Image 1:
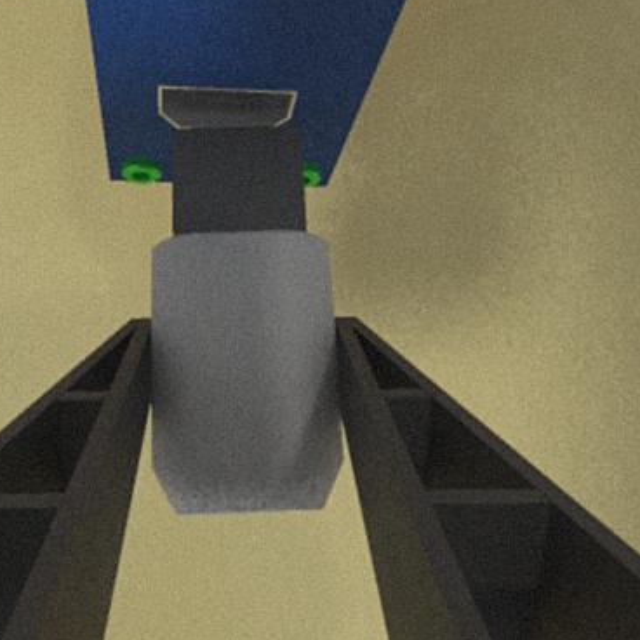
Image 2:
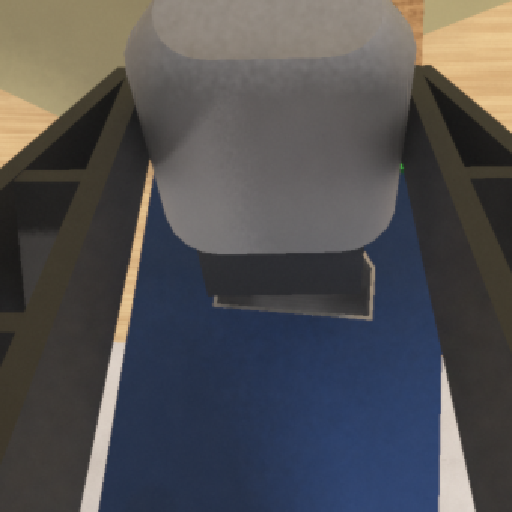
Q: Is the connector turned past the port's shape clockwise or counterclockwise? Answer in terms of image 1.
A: counterclockwise

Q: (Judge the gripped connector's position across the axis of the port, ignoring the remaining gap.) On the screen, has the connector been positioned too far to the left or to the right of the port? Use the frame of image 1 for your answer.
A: It has been positioned too far to the right.

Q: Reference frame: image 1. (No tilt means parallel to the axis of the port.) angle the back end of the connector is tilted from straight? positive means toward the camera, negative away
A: -2°
